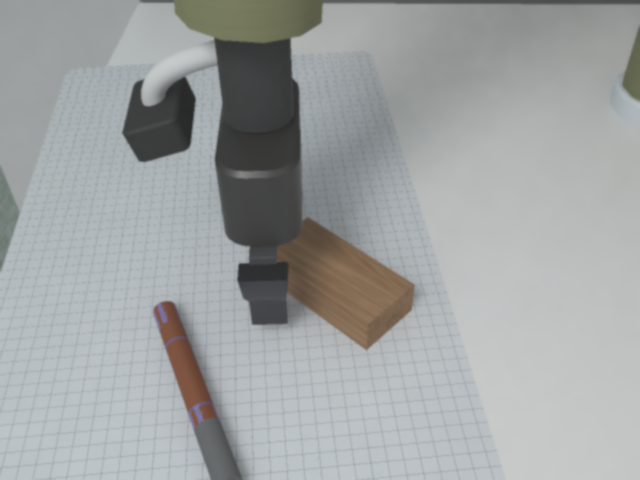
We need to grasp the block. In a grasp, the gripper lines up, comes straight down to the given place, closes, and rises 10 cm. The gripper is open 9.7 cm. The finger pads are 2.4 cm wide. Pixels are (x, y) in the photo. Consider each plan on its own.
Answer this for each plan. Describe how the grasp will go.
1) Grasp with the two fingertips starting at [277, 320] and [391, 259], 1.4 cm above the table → It's held firmly, and lifts cleanly.
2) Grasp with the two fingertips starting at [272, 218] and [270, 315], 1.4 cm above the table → It slips out as the fingers close.
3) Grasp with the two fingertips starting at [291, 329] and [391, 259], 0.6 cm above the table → It's held firmly, and lifts cleanly.
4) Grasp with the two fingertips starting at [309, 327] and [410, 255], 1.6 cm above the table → It's held firmly, and lifts cleanly.
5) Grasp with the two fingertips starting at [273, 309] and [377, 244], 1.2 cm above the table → It's held firmly, and lifts cleanly.
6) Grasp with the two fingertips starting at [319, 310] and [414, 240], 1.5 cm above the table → It's held firmly, and lifts cleanly.
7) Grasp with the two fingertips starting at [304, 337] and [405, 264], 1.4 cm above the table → It's held firmly, and lifts cleanly.
